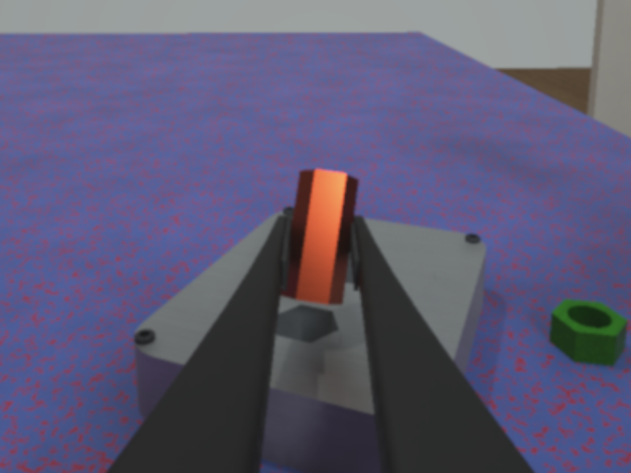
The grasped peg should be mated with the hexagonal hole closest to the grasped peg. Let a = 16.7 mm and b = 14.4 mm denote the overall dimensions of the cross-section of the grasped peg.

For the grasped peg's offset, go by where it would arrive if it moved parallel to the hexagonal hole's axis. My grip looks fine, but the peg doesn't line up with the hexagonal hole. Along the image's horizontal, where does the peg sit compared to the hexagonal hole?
To the right of it.

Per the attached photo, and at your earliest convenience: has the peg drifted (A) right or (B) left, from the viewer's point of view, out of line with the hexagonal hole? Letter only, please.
A

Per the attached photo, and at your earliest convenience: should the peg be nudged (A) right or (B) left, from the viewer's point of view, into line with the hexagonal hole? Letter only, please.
B

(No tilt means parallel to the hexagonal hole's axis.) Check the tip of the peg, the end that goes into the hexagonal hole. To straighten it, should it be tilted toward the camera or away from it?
Away from it

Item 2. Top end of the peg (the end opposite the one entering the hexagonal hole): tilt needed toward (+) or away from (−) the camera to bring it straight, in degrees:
26°

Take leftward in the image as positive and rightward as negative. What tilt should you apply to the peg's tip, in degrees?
-9°

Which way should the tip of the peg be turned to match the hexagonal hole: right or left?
Right

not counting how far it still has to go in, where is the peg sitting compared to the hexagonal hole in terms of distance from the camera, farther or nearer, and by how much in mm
nearer, 4.0 mm

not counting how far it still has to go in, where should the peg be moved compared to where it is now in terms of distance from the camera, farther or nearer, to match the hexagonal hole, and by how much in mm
farther, 4.0 mm
